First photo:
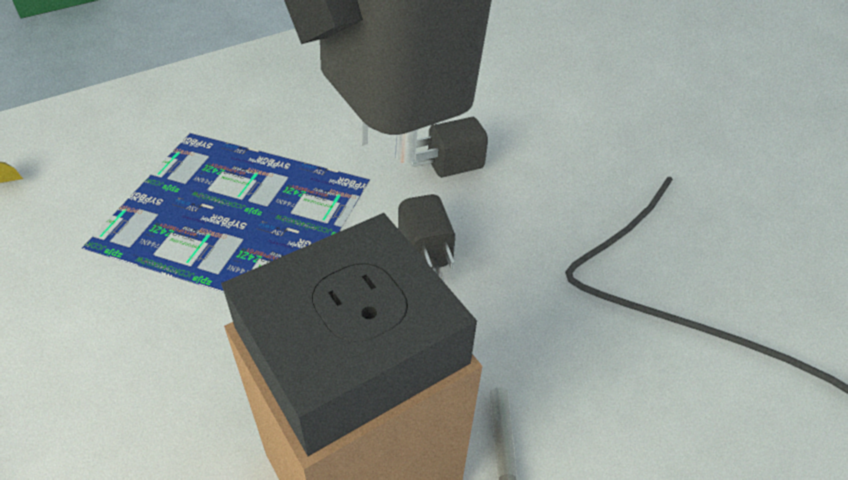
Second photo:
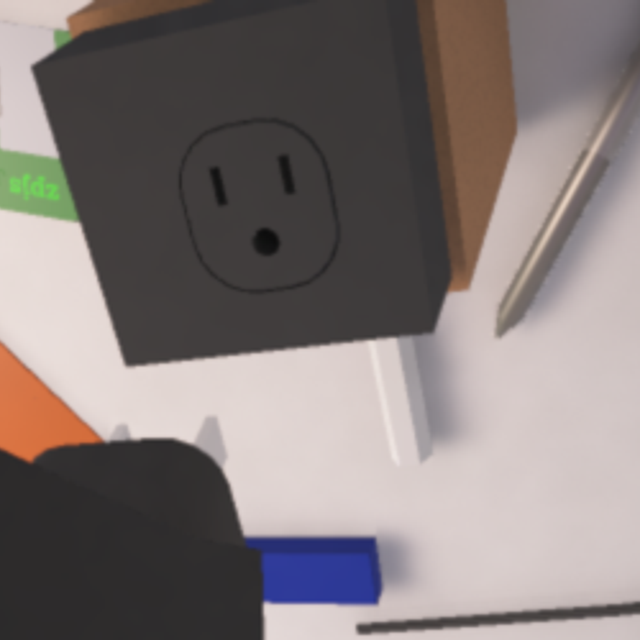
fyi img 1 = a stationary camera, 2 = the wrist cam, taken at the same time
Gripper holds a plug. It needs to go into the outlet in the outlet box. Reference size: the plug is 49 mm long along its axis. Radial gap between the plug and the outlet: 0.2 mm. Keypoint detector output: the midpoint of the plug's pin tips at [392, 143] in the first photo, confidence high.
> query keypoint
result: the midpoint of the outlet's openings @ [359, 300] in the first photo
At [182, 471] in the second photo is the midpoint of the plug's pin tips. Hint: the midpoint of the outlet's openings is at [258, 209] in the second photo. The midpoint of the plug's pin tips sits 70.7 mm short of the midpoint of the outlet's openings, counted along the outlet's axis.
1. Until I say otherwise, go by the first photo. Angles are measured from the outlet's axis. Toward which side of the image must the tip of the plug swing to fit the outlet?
Right
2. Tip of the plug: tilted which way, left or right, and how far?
3° to the left
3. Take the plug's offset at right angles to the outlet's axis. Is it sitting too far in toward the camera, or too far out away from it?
Too far in toward the camera
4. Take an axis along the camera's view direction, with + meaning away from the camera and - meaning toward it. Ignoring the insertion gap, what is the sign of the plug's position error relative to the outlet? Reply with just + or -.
-
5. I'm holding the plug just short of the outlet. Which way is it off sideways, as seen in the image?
Right.
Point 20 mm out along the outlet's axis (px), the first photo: [357, 260]
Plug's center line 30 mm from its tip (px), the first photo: [399, 31]
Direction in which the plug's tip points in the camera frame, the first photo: [-0.09, 0.66, 0.75]
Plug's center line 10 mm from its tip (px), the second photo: [162, 514]
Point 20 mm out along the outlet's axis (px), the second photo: [227, 252]
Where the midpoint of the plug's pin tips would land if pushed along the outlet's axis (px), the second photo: [301, 268]
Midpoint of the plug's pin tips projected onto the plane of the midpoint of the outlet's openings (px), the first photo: [393, 317]
